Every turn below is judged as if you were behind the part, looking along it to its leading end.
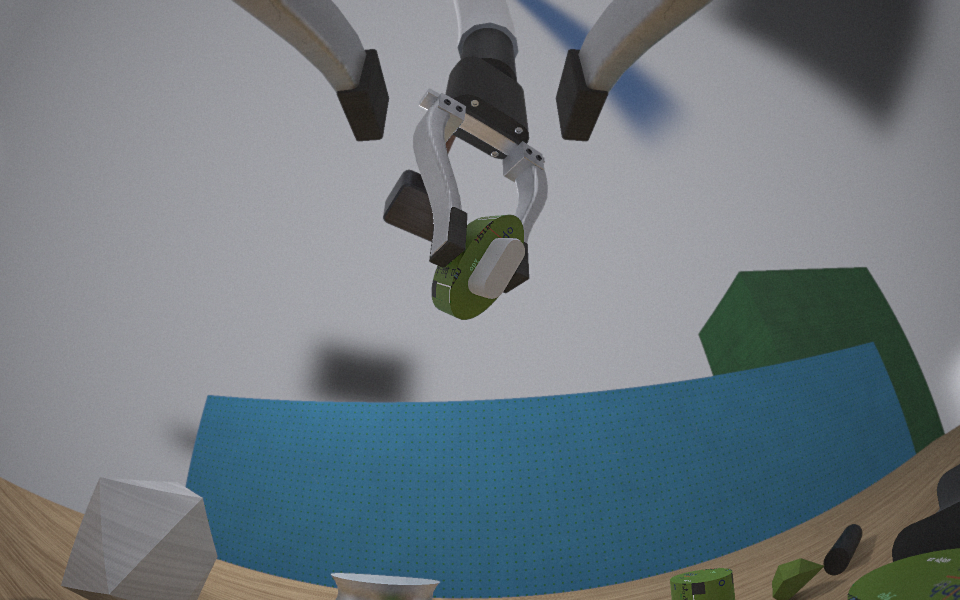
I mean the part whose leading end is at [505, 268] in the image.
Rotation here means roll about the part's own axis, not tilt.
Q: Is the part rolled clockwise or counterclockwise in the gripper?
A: counterclockwise
